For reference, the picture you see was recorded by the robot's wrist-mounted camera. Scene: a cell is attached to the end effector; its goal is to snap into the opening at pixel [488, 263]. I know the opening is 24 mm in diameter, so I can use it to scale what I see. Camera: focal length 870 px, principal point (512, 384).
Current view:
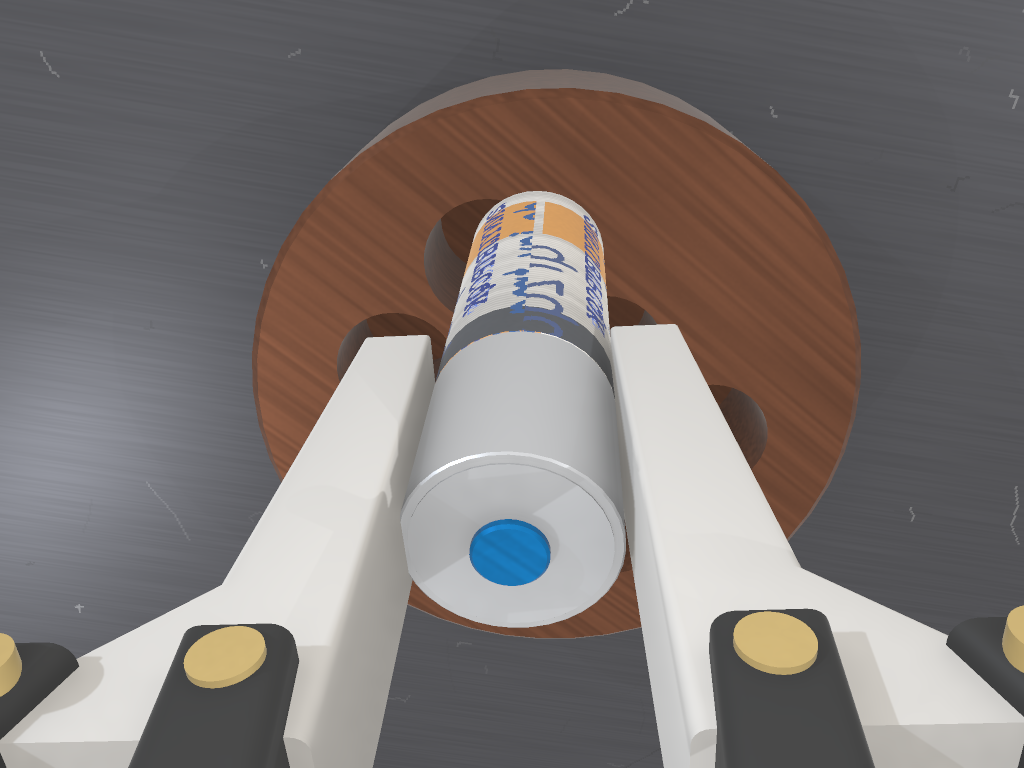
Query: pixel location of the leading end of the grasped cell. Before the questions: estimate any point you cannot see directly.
(537, 253)

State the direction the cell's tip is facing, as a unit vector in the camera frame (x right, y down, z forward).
[0.06, -0.51, 0.86]

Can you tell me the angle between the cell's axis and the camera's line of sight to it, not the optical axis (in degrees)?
22°

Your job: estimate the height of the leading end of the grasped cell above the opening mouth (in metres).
0.0207 m

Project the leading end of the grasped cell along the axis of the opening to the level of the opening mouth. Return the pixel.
(537, 220)

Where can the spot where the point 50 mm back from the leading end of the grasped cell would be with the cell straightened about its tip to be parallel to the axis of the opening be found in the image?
(536, 388)

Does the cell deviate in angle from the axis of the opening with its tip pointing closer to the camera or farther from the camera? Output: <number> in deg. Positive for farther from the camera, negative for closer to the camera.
-6

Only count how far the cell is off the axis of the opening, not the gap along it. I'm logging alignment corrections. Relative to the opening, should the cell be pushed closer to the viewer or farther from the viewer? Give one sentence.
It should be pushed farther from the viewer.

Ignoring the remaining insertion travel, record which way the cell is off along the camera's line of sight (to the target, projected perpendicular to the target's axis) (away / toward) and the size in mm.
Toward, 8.9 mm

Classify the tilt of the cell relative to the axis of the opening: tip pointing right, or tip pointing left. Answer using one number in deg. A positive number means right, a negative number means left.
1
